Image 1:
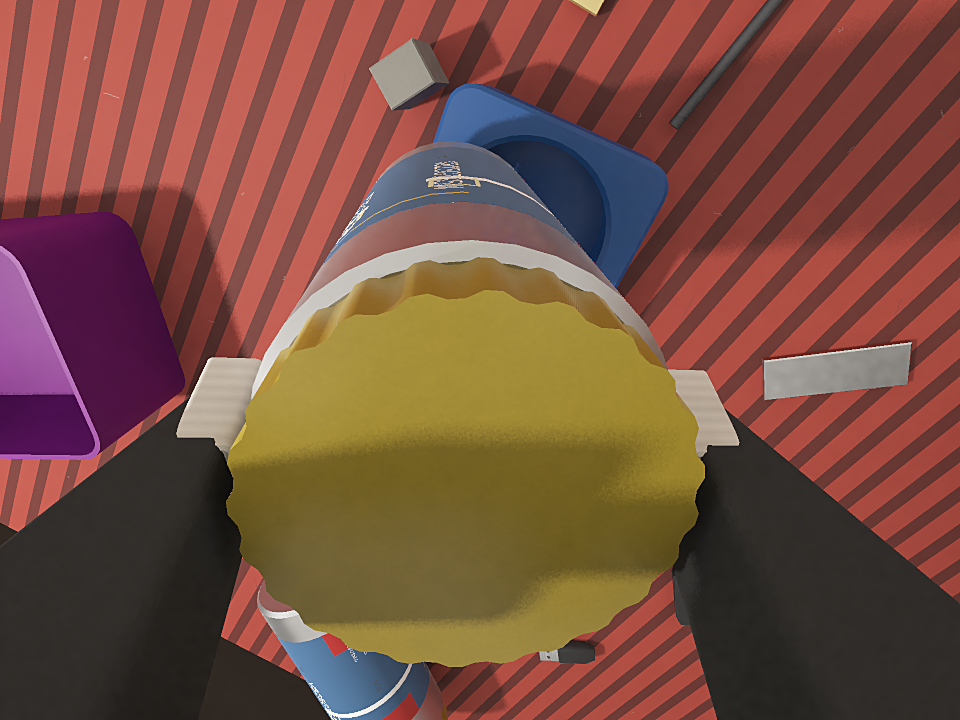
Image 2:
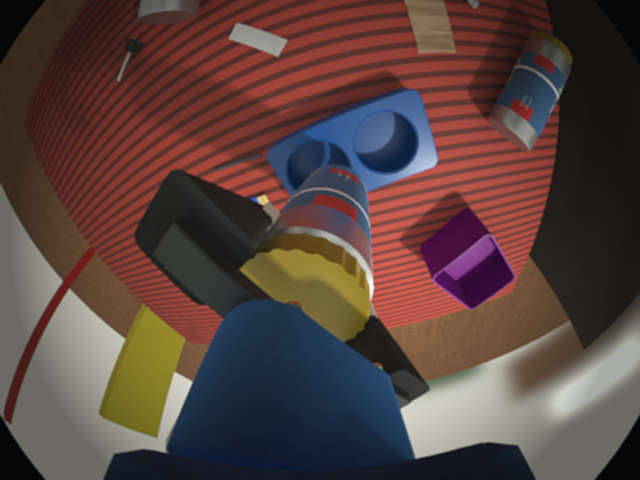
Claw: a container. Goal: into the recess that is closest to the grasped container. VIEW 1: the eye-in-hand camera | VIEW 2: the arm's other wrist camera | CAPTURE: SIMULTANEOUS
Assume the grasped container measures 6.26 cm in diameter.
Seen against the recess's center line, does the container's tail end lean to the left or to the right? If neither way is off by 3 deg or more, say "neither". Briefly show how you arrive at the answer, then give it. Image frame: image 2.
Leading end at x=335, y=195
50 mm back along its center line: x=328, y=216
If it were straight, that would be at x=337, y=225
The difference has a component of 9.0 px to the left
At about 1.28 px/mm, that's 9.0 / 1.28 = 7.0 mm
Its tail end leans asin(7.0 / 50) = 8° that way, so its leading end points to the right
So: left
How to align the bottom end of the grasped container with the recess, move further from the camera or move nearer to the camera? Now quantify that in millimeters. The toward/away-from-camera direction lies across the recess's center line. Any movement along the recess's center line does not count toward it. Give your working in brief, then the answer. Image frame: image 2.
Image 2: leading end at x=335, y=195, recess at x=318, y=171
Image 1: leading end at x=451, y=233, recess at x=521, y=229
Let g be the gap along the axis, d the offset away from image 2's camera, and s the offset to the right in image 2
s ≈ 16.1 mm
In image 2 it looks 22.2 mm out along the axis: 0.37 g + 0.92 d - 0.09 s = 22.2
In image 1 it looks 10.5 mm out along the axis: 0.22 g - 0.44 d + 0.87 s = 10.5
Solving: g = 19.7 mm, d = 17.8 mm
So: 17.8 mm nearer
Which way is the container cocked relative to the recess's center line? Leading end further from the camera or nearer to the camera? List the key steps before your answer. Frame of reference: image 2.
Leading end at x=335, y=195
50 mm back along its center line: x=328, y=216
If it were straight, that would be at x=337, y=225
The difference has a component of 8.5 px nearer to the camera
At about 1.06 px/mm, that's 8.5 / 1.06 = 8.0 mm
Its tail end leans asin(8.0 / 50) = 9° that way, so its leading end points further from the camera
So: further
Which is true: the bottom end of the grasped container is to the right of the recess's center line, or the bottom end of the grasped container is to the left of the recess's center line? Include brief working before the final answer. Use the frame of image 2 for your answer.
Leading end at x=335, y=195, recess at x=318, y=171
Gap along the axis ≈ 19.5 mm
Pushed straight in, it lands at x=334, y=186
Its miss has a component of 15.8 px to the right
Scale that way ≈ 0.98 px/mm
Offset = 15.8 / 0.98 = 16.1 mm
So: right
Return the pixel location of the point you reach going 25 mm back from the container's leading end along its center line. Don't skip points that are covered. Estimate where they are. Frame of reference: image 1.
x=452, y=252
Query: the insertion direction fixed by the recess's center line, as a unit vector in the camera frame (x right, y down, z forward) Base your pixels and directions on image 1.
[0.15, -0.42, 0.89]
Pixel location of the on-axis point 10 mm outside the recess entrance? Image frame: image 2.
x=318, y=175
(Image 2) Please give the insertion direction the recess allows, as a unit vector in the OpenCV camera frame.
[0.02, -0.63, 0.78]
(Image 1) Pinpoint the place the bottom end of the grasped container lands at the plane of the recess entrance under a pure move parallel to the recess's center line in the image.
x=461, y=222
